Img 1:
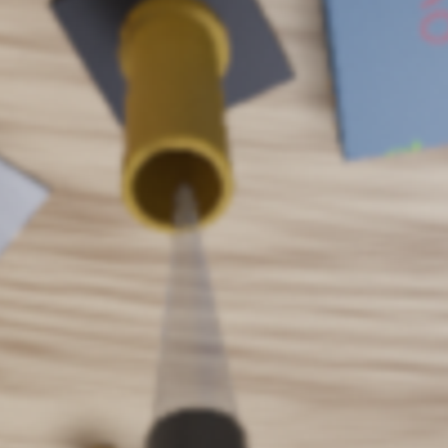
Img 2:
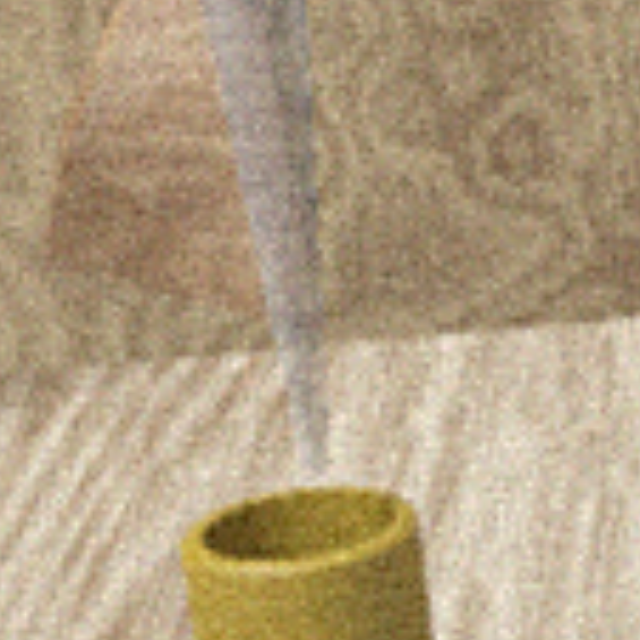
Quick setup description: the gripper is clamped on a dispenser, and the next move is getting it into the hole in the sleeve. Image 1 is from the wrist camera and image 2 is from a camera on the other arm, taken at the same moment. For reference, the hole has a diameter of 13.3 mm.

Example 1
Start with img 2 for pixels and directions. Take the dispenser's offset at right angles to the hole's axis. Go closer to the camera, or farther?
Farther.

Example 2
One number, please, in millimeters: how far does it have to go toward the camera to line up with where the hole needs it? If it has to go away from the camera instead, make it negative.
-1.0 mm

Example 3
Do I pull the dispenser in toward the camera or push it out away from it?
Push it out away from the camera, 1.0 mm.

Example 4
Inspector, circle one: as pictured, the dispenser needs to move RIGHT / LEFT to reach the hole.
Left
